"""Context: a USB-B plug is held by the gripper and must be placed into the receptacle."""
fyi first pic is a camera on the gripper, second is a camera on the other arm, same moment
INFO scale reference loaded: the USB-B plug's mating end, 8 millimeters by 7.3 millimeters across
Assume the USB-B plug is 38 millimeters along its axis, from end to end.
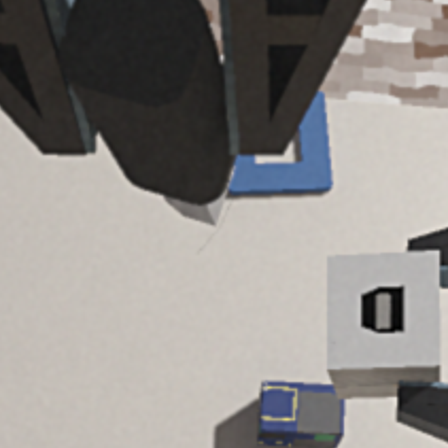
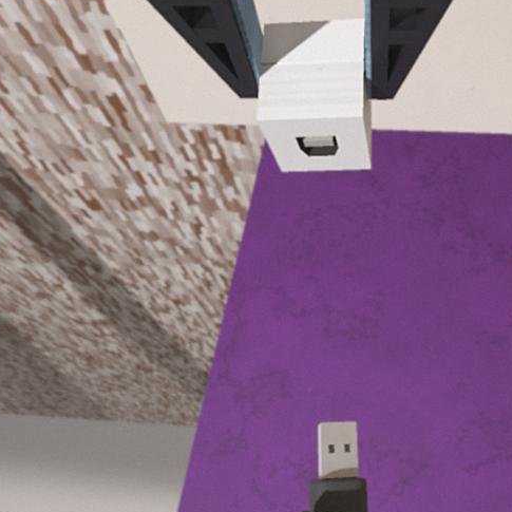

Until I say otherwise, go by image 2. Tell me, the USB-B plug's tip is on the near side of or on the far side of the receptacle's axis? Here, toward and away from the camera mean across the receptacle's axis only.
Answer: far side
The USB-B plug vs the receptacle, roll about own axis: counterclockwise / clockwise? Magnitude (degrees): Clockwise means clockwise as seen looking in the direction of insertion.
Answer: clockwise, 18 deg
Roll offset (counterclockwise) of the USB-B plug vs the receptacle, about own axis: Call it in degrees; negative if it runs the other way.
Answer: -18
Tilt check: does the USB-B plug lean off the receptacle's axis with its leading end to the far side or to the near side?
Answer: far side
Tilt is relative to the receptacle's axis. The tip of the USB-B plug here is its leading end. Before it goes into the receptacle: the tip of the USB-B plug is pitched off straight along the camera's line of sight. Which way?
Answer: Away from the lens
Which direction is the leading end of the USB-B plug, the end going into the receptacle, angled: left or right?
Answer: left
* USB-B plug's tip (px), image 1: (199, 189)
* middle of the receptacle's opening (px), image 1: (382, 310)
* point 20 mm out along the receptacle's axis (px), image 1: (376, 271)
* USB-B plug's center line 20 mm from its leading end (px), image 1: (169, 121)
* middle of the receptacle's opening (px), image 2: (318, 146)
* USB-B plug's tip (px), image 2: (335, 423)
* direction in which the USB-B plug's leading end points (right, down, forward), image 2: [-0.05, -0.95, 0.31]
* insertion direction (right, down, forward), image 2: [0.01, -0.97, 0.25]
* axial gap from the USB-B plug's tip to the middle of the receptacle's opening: 59 mm
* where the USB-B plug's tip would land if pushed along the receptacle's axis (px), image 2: (341, 190)
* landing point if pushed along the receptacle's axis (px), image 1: (270, 326)
